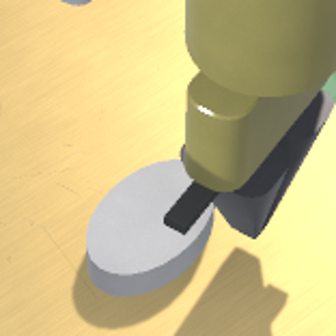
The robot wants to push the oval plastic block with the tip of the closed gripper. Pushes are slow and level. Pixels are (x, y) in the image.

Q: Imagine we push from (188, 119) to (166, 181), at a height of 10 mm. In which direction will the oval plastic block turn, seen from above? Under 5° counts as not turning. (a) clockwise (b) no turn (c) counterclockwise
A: b
